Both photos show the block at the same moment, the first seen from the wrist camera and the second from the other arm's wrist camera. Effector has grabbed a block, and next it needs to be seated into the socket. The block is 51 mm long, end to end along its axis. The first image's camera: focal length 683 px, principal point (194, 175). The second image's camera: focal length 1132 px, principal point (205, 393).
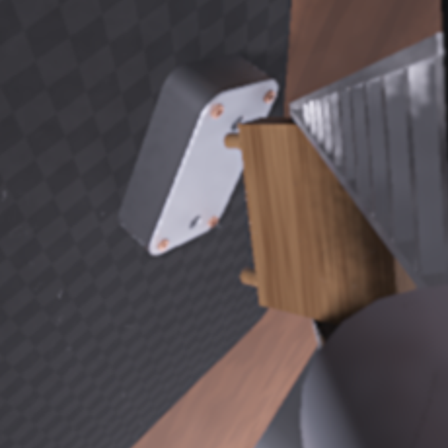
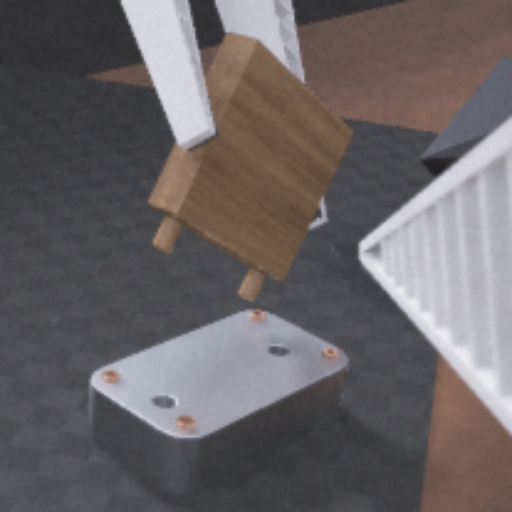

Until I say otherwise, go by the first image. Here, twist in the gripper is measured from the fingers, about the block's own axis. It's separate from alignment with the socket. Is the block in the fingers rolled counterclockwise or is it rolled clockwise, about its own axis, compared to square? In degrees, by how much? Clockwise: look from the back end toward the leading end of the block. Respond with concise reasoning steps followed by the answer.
Across its leading end, its midline runs from (226, 132) to (245, 282)
Square in the fingers, that would run from (226, 132) to (245, 282)
So it's rolled about 0°
=> 0 degrees

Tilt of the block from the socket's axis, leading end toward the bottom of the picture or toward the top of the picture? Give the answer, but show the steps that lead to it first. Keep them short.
Leading end at (236, 209)
30 mm back along its center line: (325, 221)
If it were straight, that would be at (317, 278)
The difference has a component of 48.4 px toward the top of the picture
At about 3.87 px/mm, that's 48.4 / 3.87 = 12.5 mm
Its back end leans asin(12.5 / 30) = 25° that way, so its leading end points toward the bottom of the picture
=> down

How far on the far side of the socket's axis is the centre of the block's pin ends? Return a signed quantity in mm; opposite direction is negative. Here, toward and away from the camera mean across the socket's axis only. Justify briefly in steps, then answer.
The first image: leading end at (236, 209), socket at (215, 175)
The second image: leading end at (205, 276), socket at (224, 374)
Let g be the gap along the axis, d the offset away from the first image's camera, and s the offset downward in the first image
s ≈ 3.8 mm
In the first image it looks 10.6 mm out along the axis: 0.92 g + 0.4 d = 10.6
In the second image it looks 23.3 mm out along the axis: 0.86 g - 0.49 d - 0.11 s = 23.3
Solving: g = 18.5 mm, d = -16.0 mm
=> -16.0

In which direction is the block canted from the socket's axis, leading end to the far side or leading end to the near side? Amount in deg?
25 degrees to the far side
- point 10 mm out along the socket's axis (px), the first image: (238, 194)
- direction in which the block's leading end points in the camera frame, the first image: [-0.71, -0.06, 0.70]
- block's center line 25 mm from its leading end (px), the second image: (249, 182)
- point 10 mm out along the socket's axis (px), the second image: (228, 337)
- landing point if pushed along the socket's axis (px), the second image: (199, 342)
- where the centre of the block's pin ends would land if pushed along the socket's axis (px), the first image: (191, 171)

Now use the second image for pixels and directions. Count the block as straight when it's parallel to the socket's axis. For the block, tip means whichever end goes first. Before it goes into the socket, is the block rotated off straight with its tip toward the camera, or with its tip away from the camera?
It's rotated with its tip toward the camera.

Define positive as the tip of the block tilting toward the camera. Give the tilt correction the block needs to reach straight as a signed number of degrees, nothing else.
-29
